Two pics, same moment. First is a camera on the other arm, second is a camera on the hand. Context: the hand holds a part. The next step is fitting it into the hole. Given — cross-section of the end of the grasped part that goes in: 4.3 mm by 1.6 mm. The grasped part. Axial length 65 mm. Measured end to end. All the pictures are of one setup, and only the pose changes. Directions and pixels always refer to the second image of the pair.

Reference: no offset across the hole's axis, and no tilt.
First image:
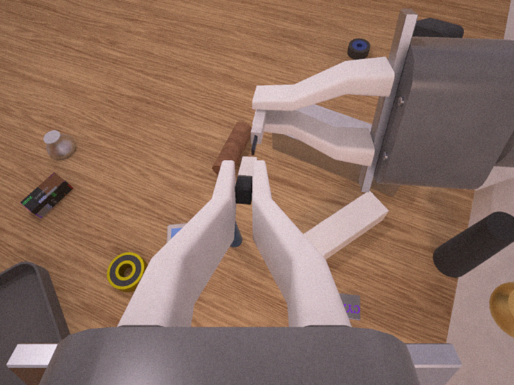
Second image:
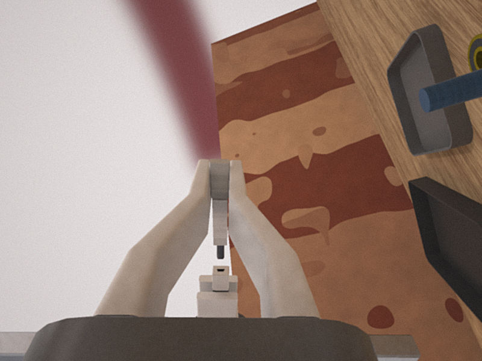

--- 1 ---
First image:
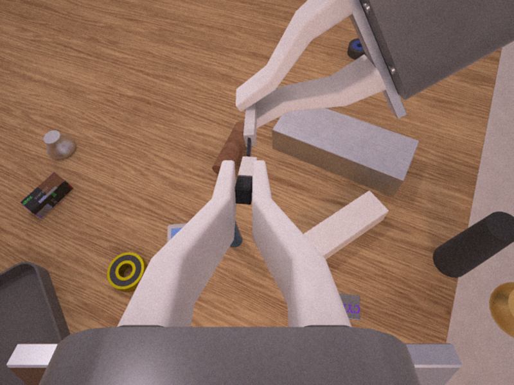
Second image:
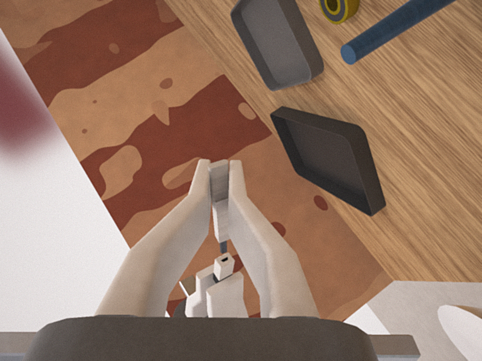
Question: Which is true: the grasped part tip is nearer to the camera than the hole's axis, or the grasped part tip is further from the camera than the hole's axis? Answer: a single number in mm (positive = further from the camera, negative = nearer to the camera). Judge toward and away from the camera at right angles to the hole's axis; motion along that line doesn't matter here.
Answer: +1.1
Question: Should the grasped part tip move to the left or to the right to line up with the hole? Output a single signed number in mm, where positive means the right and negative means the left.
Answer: +1.0
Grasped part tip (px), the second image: (224, 251)
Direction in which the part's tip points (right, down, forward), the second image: [0.00, 0.73, 0.68]
